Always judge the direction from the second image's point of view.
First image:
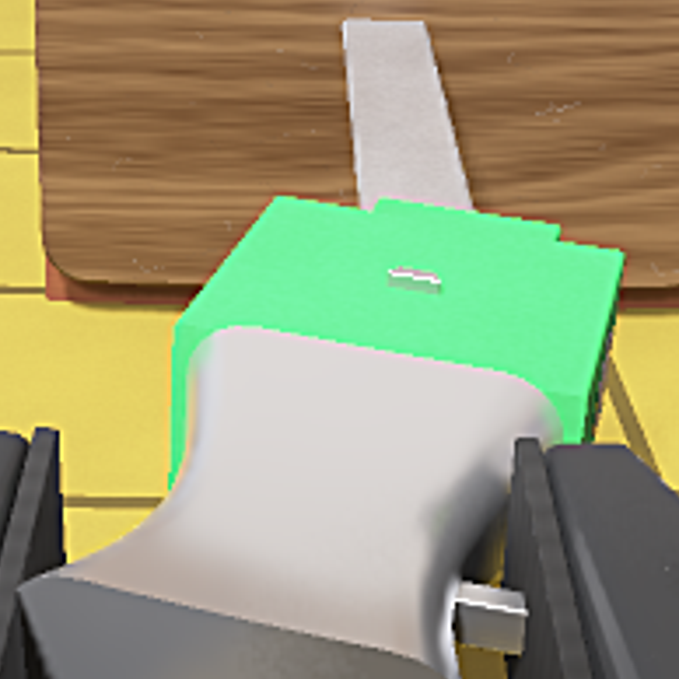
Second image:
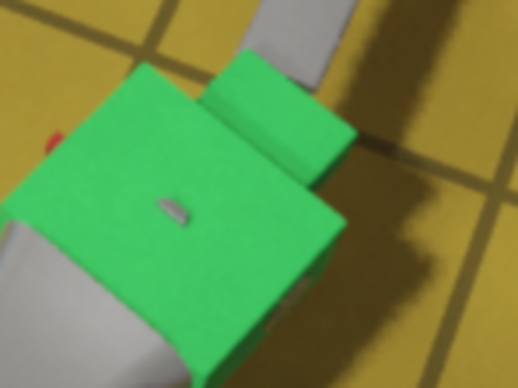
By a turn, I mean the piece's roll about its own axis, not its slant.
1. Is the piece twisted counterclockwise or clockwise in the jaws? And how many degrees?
clockwise, 2 degrees
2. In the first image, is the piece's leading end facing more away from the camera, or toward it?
away
